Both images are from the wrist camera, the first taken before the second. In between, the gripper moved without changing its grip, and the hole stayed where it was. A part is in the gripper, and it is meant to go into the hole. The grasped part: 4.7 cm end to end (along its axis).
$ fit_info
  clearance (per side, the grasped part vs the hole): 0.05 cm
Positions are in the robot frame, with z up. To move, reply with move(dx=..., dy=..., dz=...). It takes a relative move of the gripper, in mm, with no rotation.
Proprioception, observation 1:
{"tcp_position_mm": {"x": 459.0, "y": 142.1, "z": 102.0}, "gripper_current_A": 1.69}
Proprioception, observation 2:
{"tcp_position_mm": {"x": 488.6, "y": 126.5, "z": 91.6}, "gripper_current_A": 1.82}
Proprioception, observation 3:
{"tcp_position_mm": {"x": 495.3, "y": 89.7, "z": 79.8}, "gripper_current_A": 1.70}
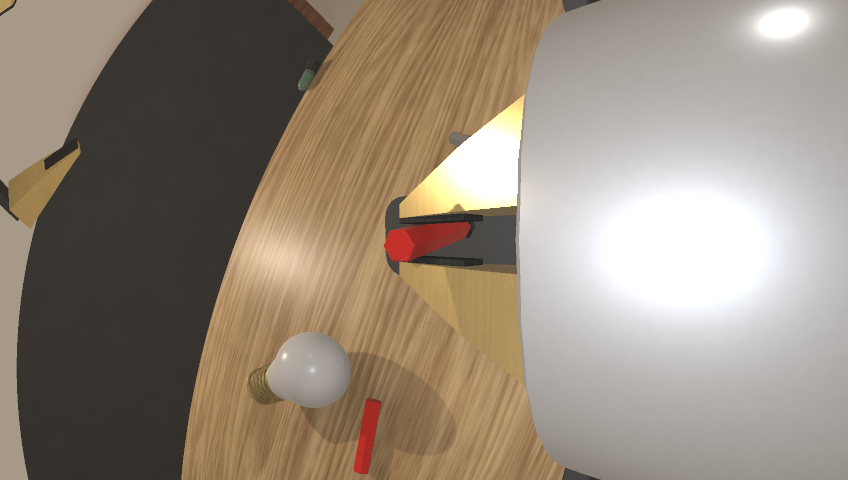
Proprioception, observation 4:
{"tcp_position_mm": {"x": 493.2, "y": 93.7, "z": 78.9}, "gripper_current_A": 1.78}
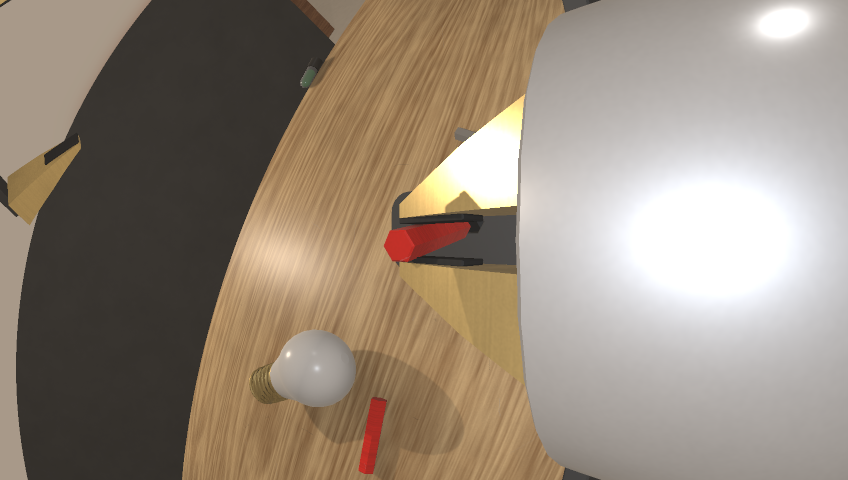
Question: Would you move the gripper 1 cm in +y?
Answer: move(dx=0.0, dy=10.0, dz=0.0)
